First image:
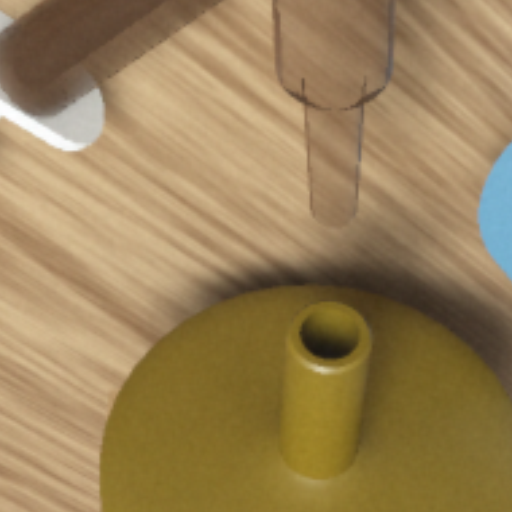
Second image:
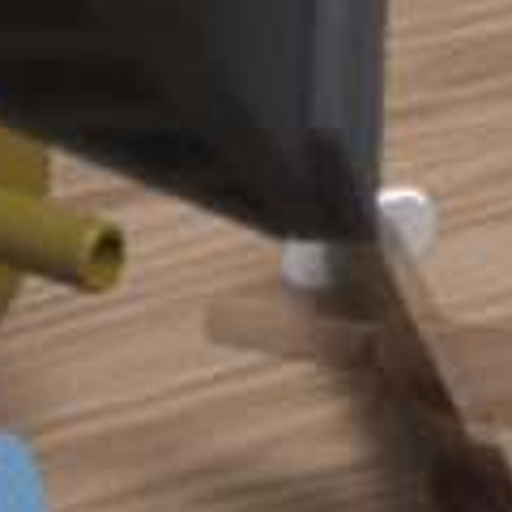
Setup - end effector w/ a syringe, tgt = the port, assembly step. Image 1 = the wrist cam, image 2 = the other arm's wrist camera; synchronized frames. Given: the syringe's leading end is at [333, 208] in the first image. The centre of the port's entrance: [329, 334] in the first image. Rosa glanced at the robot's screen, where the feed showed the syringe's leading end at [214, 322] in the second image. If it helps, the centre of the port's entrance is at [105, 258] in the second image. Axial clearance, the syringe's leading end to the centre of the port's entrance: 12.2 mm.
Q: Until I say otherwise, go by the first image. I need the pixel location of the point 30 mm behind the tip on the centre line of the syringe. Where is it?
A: [334, 6]
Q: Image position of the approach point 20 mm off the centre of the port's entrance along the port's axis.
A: [342, 207]
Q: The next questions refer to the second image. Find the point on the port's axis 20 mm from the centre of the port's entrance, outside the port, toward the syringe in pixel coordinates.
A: [262, 305]
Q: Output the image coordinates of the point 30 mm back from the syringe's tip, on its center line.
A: [458, 368]
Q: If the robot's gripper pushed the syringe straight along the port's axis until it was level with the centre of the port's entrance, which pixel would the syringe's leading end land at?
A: [121, 293]
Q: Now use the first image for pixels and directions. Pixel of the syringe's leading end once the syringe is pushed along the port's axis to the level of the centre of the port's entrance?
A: [326, 283]
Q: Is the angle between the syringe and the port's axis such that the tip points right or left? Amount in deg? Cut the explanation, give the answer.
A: right, 3 degrees
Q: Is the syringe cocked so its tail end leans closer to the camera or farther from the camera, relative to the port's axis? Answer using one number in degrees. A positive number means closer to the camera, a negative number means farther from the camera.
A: 5
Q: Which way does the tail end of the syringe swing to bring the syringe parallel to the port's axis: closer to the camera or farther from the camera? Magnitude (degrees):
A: farther, 5 degrees
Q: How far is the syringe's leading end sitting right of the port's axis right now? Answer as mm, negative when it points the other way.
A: -1
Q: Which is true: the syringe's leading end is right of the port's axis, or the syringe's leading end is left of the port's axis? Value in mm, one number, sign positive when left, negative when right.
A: 1
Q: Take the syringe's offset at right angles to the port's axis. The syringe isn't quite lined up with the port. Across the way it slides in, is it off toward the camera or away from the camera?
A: away
